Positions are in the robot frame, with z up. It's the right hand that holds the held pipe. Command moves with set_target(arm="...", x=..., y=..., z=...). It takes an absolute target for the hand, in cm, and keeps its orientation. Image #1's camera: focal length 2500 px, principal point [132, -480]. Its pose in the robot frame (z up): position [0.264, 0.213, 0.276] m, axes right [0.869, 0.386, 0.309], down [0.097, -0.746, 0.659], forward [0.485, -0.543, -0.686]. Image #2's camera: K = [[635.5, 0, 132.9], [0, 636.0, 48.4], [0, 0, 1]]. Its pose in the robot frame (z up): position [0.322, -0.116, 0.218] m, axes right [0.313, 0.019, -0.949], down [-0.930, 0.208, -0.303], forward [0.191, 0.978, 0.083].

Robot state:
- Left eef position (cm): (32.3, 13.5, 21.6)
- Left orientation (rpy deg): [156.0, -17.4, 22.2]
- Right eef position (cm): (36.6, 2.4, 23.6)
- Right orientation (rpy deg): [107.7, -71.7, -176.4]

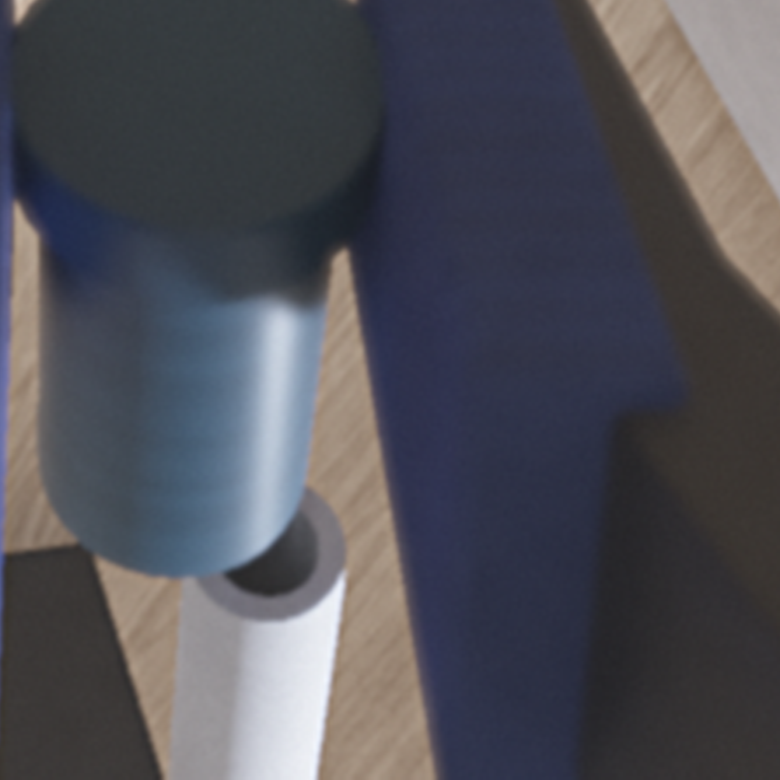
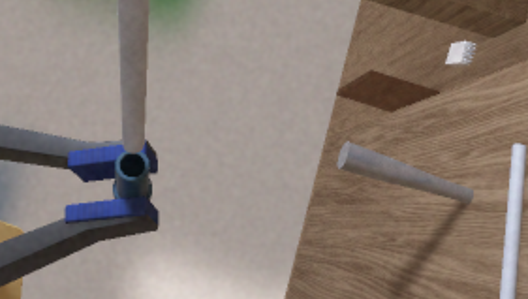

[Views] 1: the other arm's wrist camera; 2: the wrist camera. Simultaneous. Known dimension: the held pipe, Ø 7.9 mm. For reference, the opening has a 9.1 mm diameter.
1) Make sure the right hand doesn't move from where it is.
set_target(arm="right", x=36.6, y=2.4, z=23.6)
